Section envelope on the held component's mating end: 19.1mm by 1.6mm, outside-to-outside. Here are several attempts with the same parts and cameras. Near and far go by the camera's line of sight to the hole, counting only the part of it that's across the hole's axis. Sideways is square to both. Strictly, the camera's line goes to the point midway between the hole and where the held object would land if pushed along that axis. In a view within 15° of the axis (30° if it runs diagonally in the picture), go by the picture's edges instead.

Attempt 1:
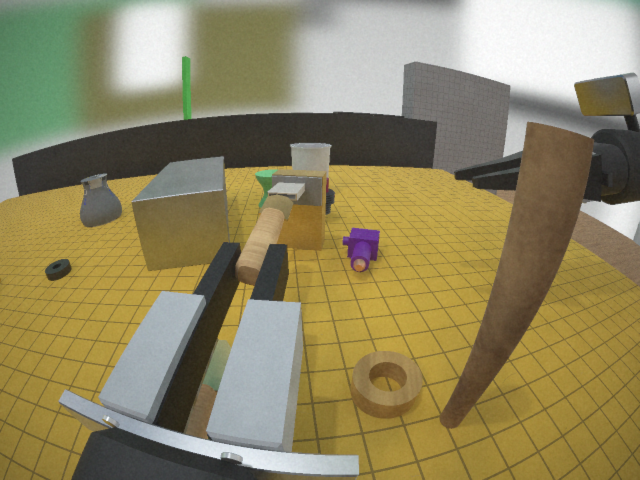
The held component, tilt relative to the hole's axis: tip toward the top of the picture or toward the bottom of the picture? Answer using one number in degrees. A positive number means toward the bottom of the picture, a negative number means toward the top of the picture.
-5

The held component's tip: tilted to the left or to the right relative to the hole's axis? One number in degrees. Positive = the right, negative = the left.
-6

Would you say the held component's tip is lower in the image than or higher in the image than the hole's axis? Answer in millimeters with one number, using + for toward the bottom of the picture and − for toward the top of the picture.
-2

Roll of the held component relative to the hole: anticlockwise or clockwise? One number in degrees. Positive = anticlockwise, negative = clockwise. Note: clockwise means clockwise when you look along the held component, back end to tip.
-14

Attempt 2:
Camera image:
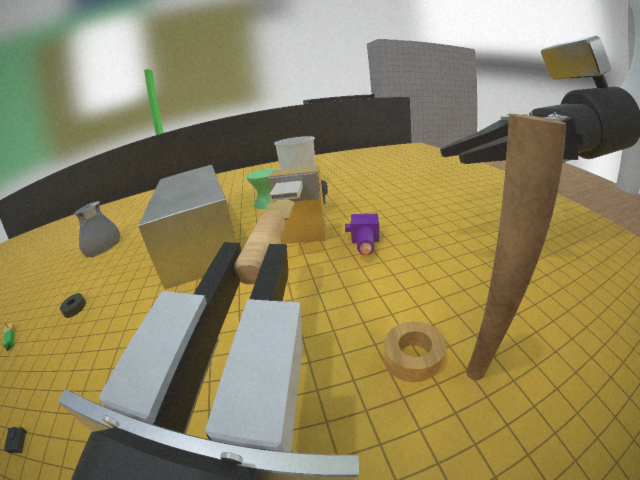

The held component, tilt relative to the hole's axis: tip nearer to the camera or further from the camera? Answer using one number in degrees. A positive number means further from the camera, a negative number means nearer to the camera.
0

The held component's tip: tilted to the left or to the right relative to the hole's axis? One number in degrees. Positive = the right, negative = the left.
0

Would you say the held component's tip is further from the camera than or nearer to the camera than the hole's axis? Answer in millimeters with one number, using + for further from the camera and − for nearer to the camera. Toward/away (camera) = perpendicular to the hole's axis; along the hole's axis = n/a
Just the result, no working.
-3

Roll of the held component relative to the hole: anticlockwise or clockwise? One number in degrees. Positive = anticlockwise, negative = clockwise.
-1

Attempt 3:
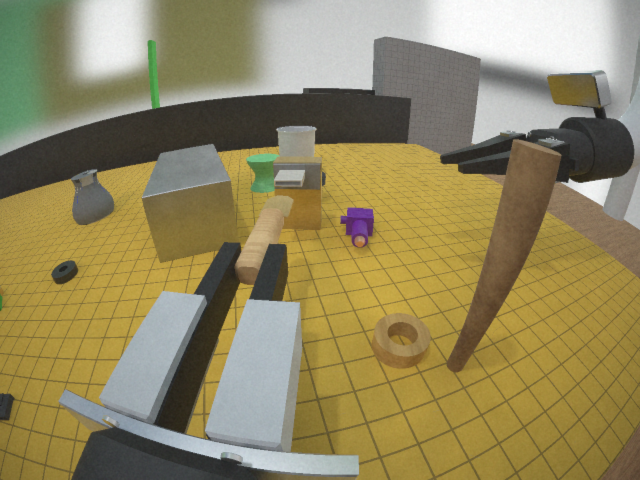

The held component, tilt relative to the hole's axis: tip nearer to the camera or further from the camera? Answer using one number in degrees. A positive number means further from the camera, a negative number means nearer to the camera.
0

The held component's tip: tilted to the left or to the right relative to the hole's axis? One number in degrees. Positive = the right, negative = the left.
0

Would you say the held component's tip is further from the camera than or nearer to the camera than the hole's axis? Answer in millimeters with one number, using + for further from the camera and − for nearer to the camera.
0

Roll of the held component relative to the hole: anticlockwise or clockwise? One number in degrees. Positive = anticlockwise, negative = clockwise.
0

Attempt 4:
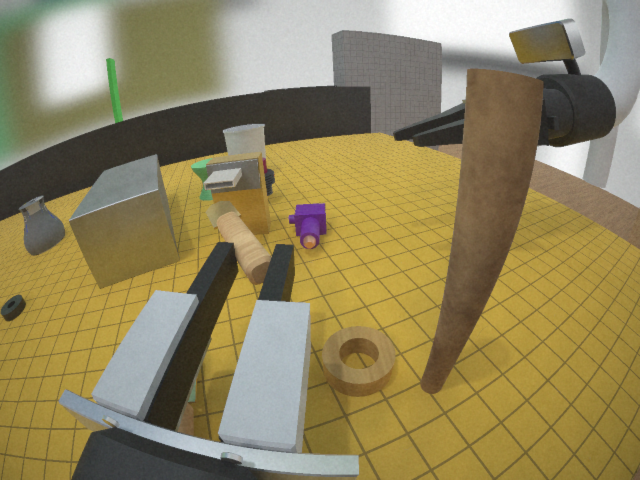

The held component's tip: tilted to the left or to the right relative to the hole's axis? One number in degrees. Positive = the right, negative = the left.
-28

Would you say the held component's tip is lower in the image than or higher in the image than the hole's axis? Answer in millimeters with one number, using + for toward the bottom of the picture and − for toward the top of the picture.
+13

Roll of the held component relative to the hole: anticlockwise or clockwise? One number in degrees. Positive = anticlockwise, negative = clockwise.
+9

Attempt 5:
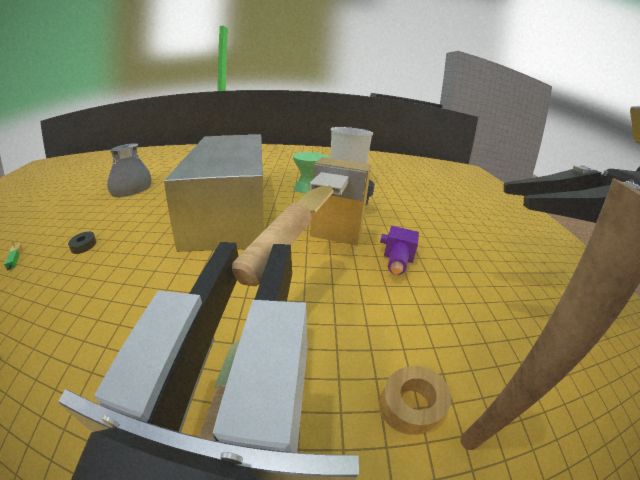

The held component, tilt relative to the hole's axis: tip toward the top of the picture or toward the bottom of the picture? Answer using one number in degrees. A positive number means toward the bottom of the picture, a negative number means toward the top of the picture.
-9

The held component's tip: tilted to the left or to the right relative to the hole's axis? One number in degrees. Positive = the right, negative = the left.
+9

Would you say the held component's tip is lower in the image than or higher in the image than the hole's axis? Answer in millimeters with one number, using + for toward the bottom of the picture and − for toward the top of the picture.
-4

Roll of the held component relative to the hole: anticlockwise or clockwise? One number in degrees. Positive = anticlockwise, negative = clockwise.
+18

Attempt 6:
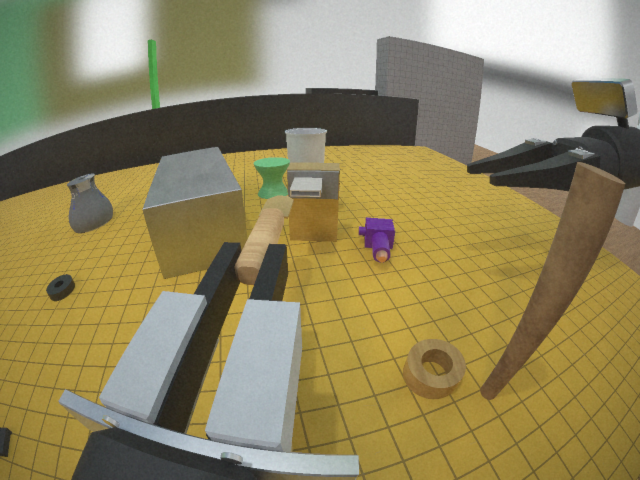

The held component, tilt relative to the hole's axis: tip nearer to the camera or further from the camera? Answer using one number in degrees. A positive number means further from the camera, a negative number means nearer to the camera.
0

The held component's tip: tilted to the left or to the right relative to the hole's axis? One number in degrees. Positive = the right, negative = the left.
0

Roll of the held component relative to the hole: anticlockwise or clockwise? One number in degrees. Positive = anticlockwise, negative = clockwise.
0

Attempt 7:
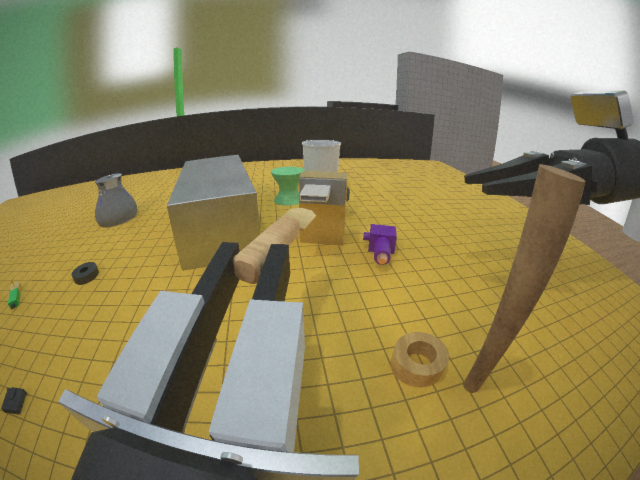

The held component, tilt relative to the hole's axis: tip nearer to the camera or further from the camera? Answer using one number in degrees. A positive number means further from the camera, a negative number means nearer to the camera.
+1

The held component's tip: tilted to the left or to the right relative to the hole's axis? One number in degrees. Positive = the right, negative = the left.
+9

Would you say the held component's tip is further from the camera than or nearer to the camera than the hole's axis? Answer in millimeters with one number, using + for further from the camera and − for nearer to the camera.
-1

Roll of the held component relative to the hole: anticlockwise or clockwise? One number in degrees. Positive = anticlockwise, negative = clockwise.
-10

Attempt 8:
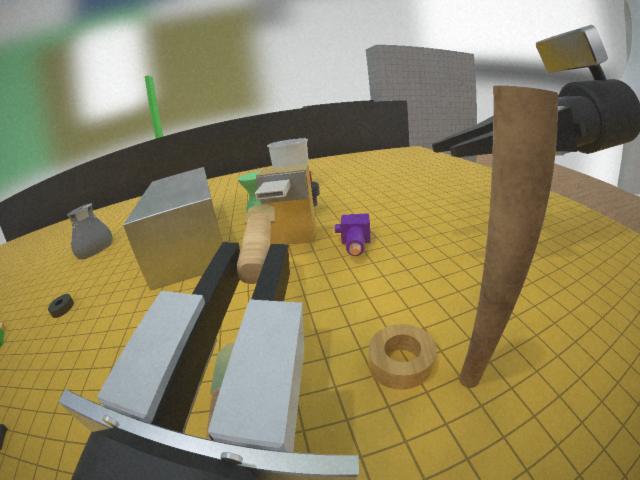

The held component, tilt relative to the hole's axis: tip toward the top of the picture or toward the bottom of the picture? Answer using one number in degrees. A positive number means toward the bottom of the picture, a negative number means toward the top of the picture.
+1

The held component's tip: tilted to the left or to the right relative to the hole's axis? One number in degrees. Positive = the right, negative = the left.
-11

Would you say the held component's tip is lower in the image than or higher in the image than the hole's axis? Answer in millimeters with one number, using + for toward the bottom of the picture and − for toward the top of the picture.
+5

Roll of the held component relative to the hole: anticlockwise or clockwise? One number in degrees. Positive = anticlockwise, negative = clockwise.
-7
